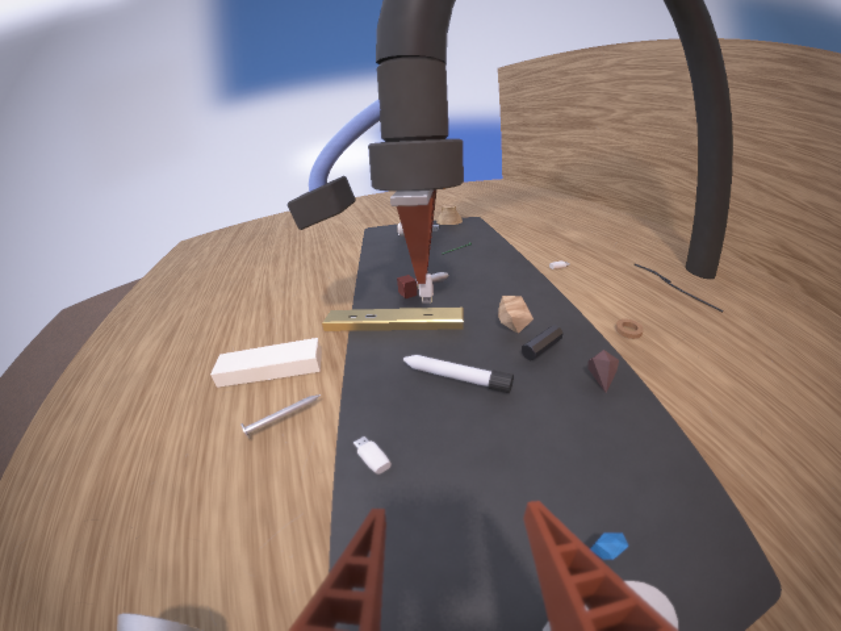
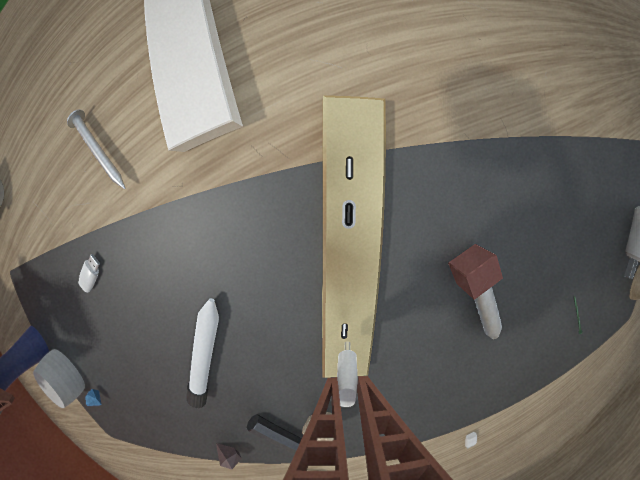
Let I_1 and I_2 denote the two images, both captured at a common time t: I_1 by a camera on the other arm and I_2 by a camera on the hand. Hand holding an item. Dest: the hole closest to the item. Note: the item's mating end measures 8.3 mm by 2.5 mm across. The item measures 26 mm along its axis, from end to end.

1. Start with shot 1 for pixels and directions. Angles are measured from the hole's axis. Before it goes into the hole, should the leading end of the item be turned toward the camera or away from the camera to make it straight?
toward
